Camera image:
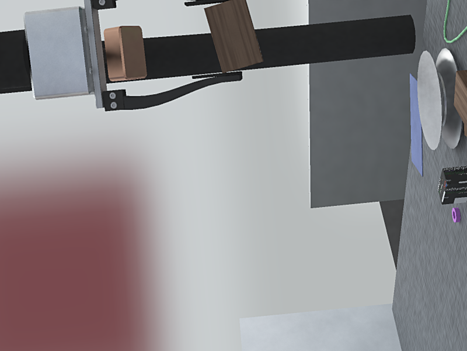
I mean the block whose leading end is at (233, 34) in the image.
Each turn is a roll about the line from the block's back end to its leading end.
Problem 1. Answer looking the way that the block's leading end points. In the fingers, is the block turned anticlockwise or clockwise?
Clockwise
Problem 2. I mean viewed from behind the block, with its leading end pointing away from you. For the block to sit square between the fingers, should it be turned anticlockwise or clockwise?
Anticlockwise
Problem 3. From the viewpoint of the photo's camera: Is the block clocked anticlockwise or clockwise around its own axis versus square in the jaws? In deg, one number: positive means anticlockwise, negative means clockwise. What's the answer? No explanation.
11
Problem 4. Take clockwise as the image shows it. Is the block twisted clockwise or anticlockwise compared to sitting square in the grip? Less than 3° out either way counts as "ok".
Anticlockwise
